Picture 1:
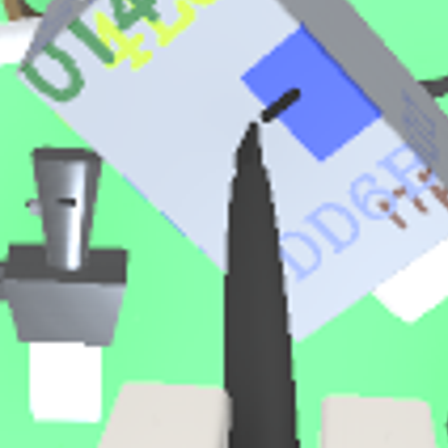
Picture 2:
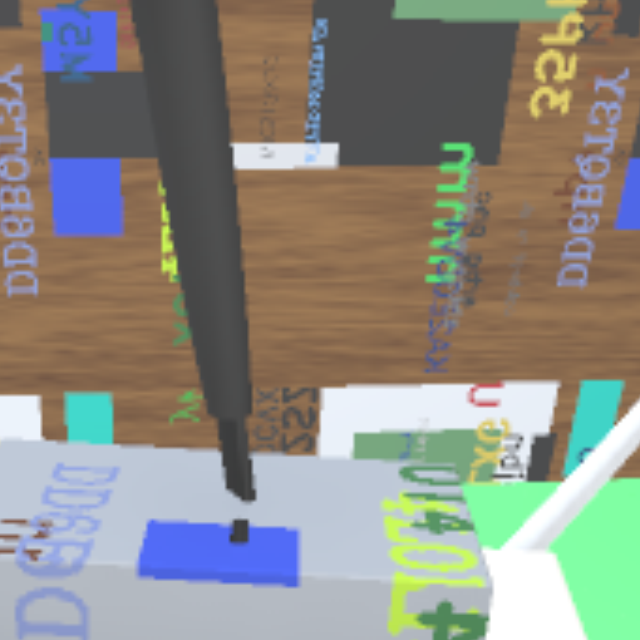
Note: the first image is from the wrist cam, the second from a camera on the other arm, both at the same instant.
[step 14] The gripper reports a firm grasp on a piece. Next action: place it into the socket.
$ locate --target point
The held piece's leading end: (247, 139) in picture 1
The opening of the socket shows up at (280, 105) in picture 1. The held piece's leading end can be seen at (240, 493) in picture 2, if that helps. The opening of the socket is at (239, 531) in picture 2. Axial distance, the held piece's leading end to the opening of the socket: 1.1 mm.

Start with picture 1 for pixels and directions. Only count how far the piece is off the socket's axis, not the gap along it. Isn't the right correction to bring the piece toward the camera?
Yes
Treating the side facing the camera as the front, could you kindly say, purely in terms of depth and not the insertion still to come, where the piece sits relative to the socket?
Behind it
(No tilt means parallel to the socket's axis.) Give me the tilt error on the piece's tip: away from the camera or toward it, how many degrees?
Toward the camera, 7°
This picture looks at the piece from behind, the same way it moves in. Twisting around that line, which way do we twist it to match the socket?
Clockwise.
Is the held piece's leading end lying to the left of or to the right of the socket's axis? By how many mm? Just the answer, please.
left, 2.4 mm
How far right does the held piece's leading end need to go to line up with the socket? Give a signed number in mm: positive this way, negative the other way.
2.4
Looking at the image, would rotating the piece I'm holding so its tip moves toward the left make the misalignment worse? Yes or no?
Yes
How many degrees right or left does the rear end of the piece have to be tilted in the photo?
7° left.
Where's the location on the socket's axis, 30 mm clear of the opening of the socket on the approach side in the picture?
(256, 303)
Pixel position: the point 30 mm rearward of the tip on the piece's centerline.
(258, 390)
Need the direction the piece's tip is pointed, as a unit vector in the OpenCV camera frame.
[-0.06, -0.75, 0.66]
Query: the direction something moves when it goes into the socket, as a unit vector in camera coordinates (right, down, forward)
[0.04, -0.65, 0.76]
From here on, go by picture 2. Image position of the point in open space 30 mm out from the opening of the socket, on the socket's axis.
(262, 47)
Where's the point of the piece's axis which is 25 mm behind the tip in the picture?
(189, 114)
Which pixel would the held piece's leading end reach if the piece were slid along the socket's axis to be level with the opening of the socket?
(240, 508)
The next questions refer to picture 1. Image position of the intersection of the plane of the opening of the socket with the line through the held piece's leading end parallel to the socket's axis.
(248, 133)
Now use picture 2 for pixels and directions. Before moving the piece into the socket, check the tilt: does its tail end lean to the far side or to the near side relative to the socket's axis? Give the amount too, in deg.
far side, 2 degrees
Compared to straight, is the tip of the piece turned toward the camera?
Yes
